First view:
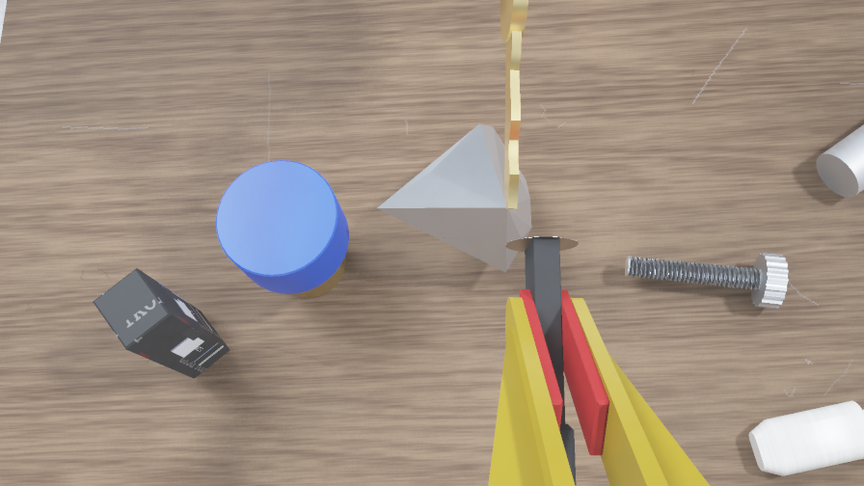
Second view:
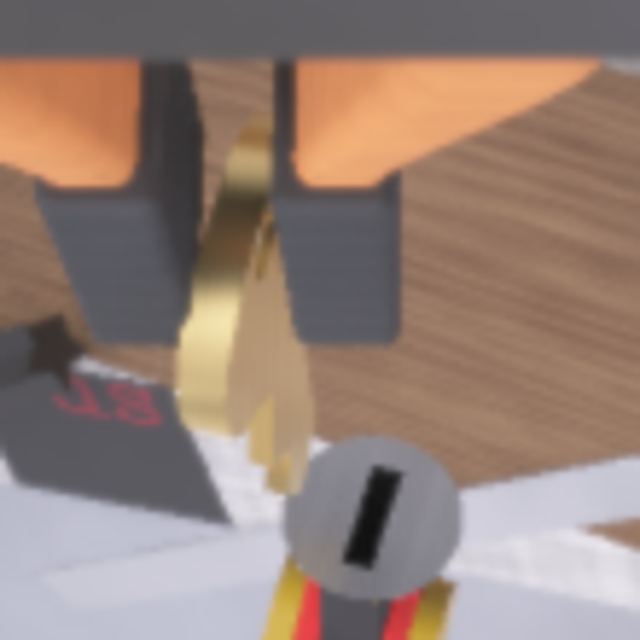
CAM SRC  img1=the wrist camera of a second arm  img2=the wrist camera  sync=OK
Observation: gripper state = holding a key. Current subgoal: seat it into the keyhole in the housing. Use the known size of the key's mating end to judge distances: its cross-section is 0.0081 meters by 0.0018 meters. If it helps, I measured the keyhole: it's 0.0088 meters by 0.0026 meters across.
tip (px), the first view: [511, 208]
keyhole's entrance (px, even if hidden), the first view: [541, 244]
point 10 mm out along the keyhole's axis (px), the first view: [540, 195]
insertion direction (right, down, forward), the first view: [0.00, 0.98, -0.22]
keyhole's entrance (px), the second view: [372, 517]
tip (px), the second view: [291, 477]
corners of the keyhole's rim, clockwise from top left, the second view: [372, 464], [404, 472], [372, 571], [340, 562]
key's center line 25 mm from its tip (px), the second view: [269, 370]
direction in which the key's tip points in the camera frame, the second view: [0.00, 0.33, 0.94]
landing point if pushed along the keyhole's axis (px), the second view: [292, 517]
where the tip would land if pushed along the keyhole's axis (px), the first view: [512, 242]
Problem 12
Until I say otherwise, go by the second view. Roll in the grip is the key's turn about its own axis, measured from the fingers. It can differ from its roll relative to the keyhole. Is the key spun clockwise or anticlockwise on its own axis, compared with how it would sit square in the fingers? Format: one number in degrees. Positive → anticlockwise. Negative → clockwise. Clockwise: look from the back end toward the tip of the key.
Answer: -14
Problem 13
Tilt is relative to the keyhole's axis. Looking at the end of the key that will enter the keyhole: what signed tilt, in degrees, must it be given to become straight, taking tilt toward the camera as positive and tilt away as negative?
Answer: 11°
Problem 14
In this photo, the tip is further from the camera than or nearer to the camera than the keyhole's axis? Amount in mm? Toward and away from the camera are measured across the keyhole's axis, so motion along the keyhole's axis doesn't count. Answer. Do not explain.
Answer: 0 mm
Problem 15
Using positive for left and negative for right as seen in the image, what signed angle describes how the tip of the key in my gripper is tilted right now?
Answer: -3°
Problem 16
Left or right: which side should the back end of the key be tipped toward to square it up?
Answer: Right
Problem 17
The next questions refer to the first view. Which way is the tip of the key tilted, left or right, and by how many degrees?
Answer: Left, 2 degrees
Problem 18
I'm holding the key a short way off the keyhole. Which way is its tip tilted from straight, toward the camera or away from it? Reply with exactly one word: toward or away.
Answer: away
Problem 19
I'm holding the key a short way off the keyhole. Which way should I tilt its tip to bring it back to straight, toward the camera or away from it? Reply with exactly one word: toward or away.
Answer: toward
